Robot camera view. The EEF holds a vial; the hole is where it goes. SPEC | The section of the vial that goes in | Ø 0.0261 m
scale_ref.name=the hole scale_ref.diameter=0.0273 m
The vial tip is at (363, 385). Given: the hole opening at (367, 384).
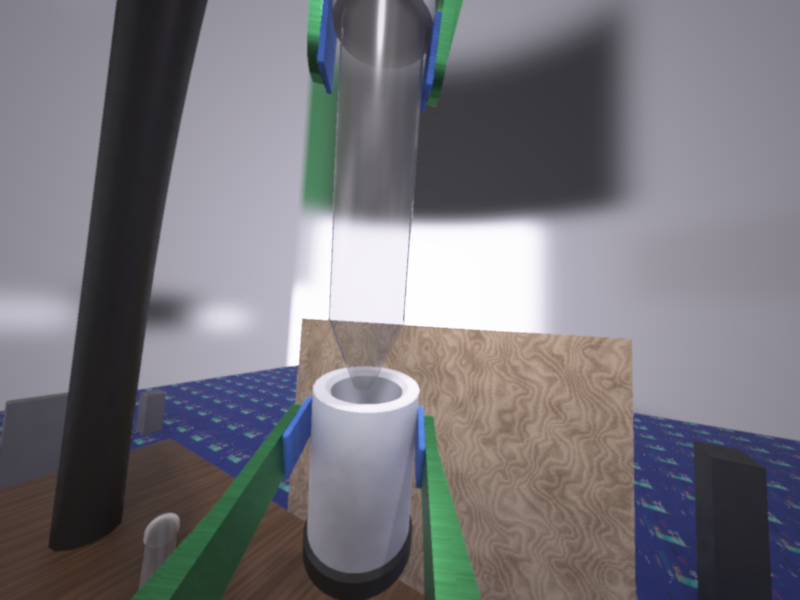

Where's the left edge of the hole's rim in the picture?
(331, 383)

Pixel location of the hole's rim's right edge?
(402, 385)

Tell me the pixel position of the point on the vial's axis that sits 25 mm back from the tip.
(367, 316)

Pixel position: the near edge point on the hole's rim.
(366, 401)

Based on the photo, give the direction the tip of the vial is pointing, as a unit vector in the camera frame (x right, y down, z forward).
[-0.07, 0.99, 0.09]

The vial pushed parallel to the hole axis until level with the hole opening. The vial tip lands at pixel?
(362, 392)

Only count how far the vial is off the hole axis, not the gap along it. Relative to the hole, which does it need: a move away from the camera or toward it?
away

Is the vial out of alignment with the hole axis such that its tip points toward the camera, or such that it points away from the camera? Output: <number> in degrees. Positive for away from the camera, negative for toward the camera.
0

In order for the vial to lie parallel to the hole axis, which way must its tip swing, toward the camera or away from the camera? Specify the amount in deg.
0°
